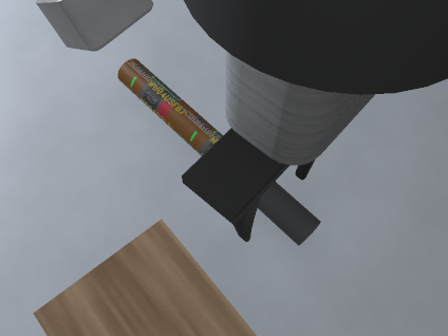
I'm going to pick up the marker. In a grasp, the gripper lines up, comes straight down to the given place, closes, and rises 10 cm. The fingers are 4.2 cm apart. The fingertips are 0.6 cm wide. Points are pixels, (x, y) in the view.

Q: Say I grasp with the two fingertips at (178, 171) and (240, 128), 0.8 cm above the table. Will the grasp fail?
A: No
